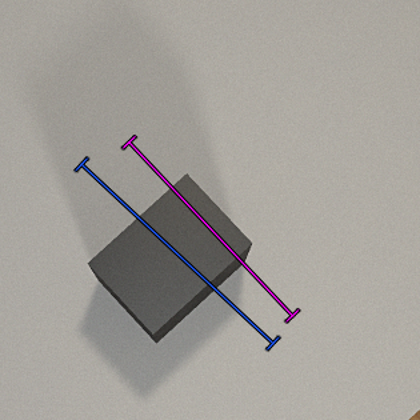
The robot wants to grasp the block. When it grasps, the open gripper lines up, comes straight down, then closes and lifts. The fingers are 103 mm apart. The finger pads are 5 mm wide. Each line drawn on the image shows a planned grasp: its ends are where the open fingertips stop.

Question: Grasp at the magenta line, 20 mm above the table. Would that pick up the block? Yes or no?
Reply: Yes
